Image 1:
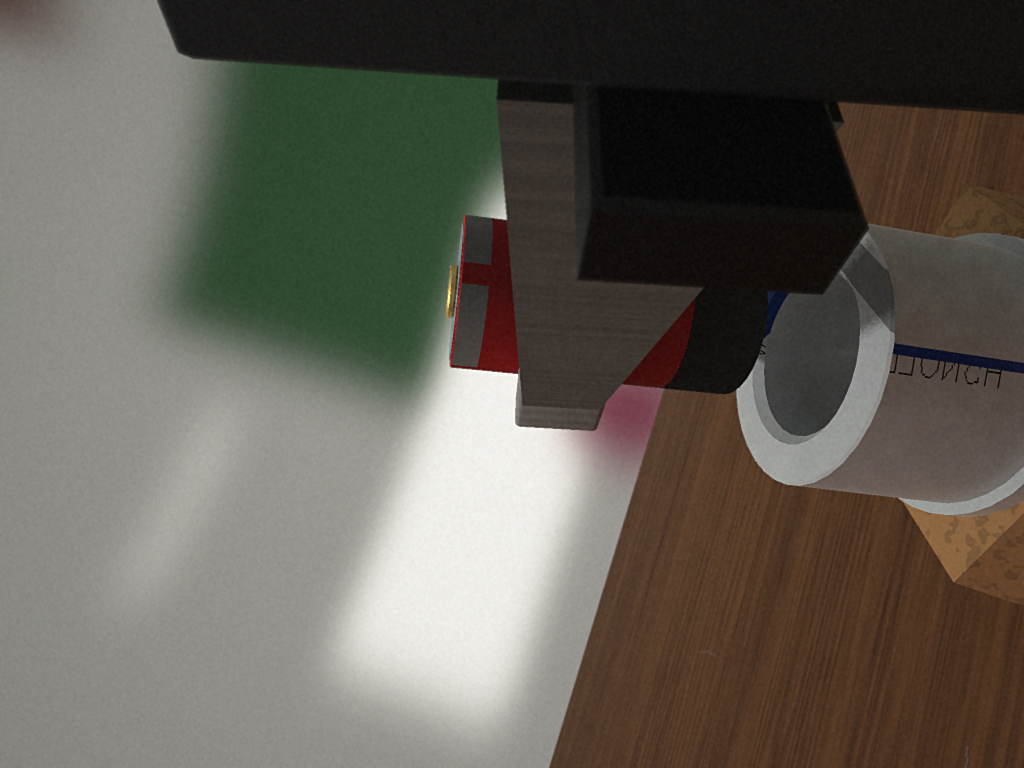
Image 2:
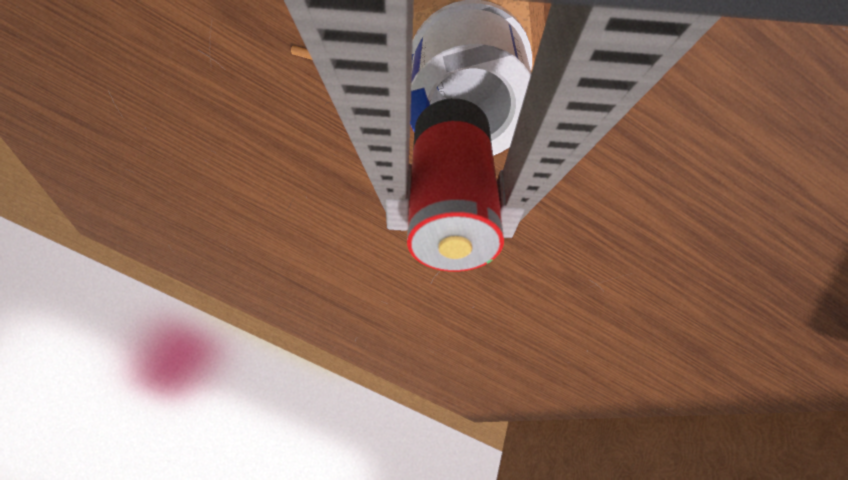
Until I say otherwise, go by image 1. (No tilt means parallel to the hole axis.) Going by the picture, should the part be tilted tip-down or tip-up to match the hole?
tip-down

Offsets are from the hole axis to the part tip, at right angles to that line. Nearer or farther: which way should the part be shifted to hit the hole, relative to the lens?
Nearer

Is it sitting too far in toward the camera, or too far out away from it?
Too far out away from it

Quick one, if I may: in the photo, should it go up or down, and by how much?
Down, 3 mm

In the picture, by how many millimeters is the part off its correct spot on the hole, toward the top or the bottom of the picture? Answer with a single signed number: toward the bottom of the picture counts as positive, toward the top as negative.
-3 mm
